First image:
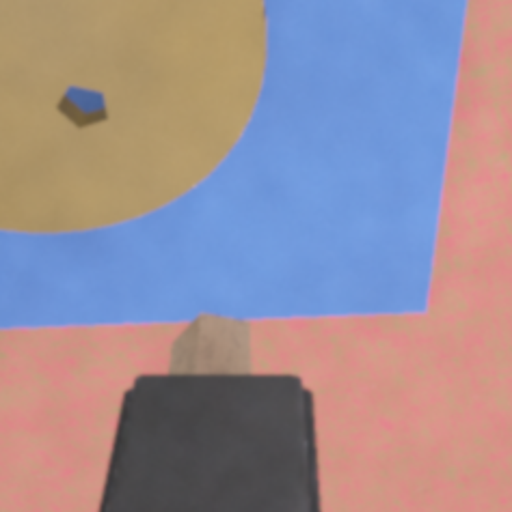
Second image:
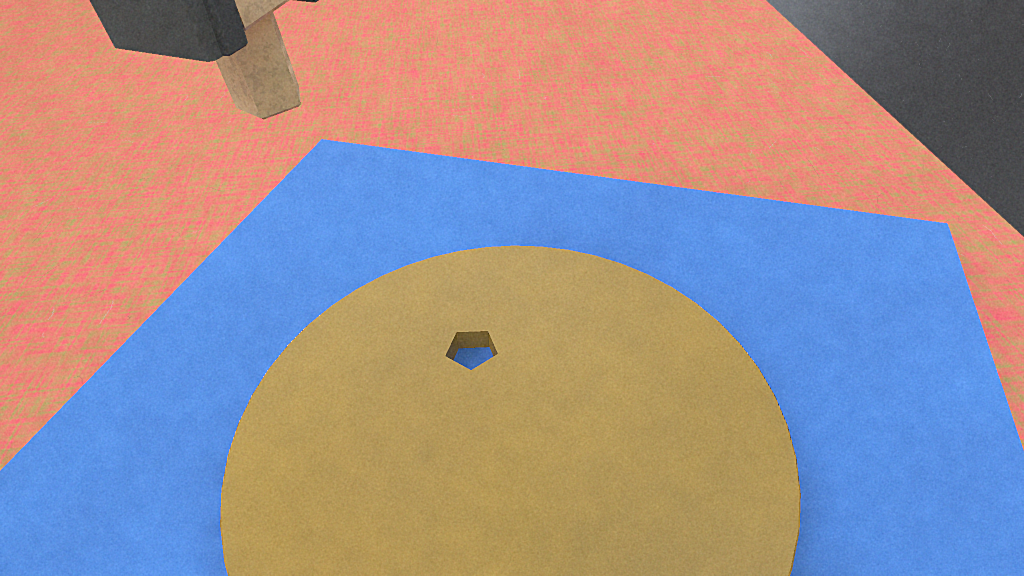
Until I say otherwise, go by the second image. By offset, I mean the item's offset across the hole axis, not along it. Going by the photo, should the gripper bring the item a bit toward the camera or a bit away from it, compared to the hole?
A bit toward the camera, 25.4 mm.
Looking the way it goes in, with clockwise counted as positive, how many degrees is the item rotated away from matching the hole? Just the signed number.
+2
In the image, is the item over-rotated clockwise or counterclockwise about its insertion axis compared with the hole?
clockwise
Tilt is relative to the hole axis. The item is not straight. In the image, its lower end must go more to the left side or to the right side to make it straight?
left
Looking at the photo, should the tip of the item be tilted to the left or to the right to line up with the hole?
To the left.
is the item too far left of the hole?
yes
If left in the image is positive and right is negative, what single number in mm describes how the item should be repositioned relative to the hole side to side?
-33.7 mm
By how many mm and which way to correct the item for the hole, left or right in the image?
33.7 mm right
